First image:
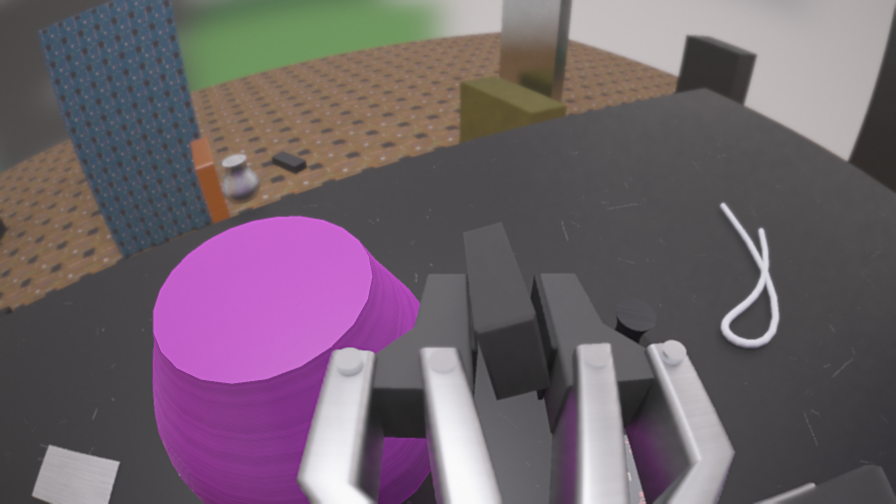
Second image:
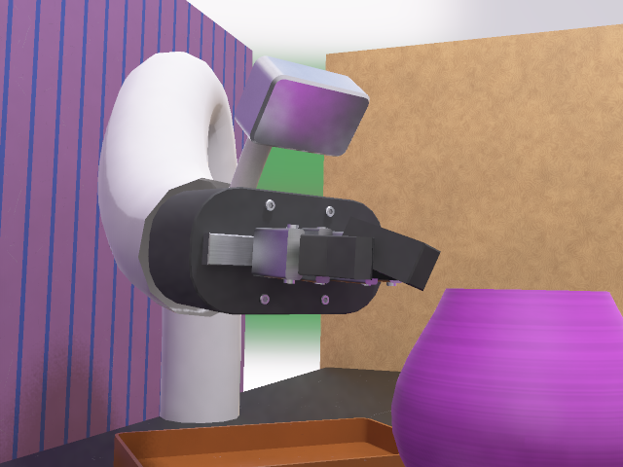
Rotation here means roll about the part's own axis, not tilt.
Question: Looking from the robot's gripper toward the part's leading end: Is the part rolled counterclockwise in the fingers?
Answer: yes
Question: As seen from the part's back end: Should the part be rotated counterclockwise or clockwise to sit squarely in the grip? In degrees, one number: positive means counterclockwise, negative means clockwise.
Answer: -17
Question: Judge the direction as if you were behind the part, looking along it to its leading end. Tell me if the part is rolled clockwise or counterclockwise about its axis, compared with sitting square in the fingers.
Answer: counterclockwise
